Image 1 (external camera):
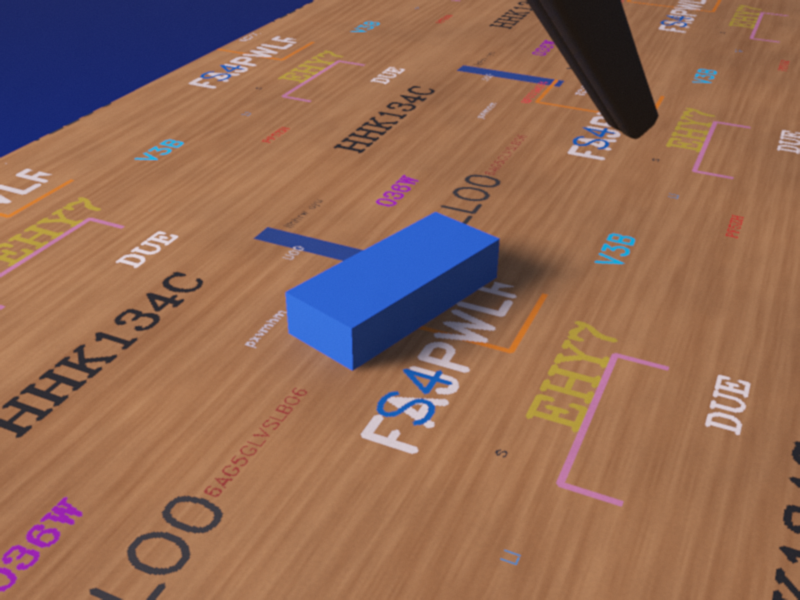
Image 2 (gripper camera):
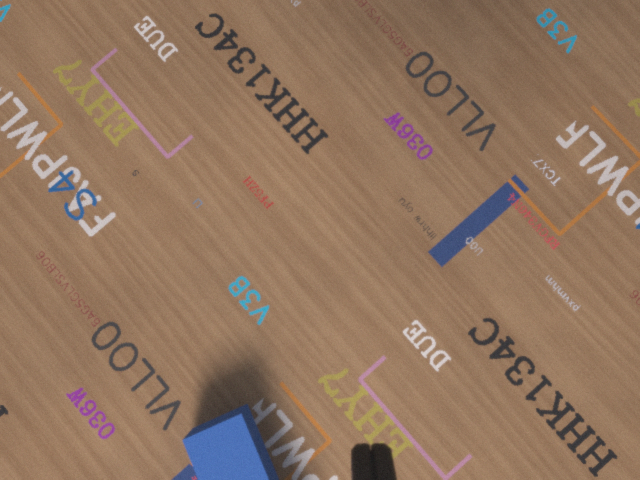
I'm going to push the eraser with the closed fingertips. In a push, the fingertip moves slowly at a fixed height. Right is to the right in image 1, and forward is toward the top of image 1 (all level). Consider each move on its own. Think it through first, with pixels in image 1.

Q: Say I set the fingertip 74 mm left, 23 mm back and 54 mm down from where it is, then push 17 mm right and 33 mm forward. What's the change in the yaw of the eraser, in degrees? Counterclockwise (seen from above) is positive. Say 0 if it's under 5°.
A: Center of mass: (397, 284)
Path: (290, 388) to (370, 306)
The line of the push goes through the center of mass.
That leaves almost no lever to turn it.
Answer: 0

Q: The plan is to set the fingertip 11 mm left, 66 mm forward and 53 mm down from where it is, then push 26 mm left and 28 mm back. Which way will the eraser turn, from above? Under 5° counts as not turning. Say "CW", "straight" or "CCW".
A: Center of mass: (397, 284)
Path: (526, 202) to (447, 248)
The line of the push goes through the center of mass.
That leaves almost no lever to turn it.
Answer: straight
